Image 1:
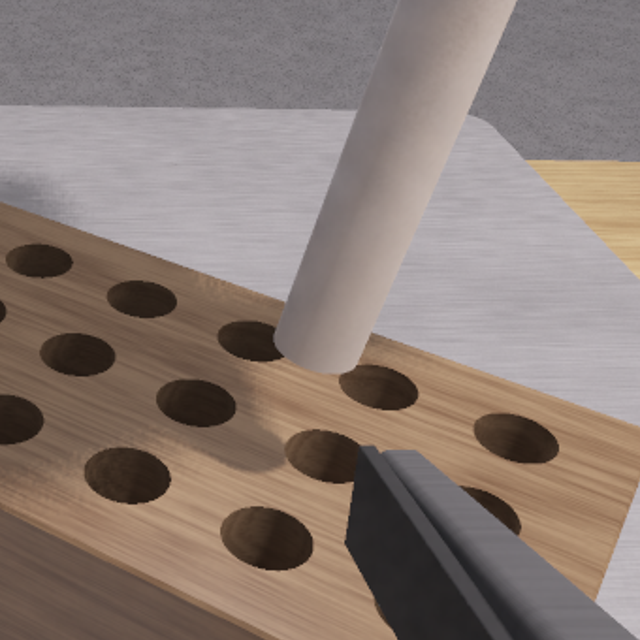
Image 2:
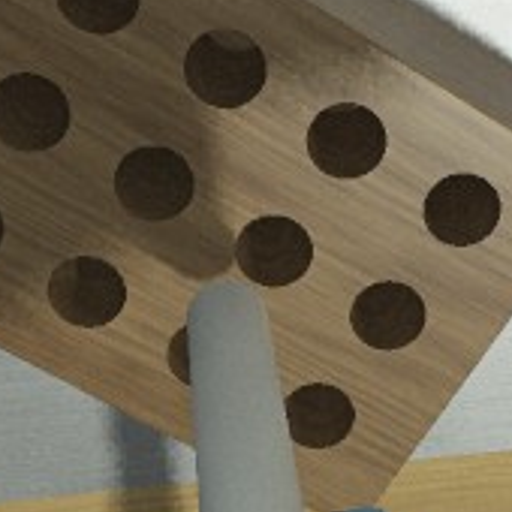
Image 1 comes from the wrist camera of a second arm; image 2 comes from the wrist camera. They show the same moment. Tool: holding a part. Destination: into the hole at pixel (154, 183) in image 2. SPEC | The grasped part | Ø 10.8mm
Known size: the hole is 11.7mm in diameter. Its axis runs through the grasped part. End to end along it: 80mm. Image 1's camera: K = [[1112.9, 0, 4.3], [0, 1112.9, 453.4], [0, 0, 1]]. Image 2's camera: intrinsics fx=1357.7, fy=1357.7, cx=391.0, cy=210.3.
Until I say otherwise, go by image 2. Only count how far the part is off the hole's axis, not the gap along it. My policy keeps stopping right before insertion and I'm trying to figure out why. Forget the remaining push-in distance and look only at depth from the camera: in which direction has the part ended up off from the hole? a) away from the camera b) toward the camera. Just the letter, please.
a
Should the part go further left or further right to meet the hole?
left
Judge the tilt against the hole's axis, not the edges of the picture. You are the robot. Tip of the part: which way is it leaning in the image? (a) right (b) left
b
